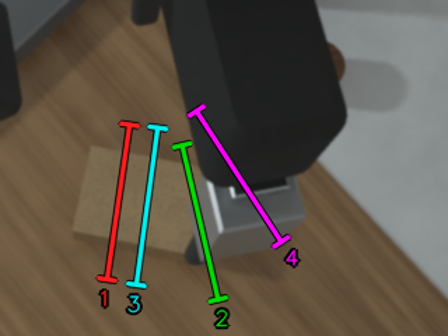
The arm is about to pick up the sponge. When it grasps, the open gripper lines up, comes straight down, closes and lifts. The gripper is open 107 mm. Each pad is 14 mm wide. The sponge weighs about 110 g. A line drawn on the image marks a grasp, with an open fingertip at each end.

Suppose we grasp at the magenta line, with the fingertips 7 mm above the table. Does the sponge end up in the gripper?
No
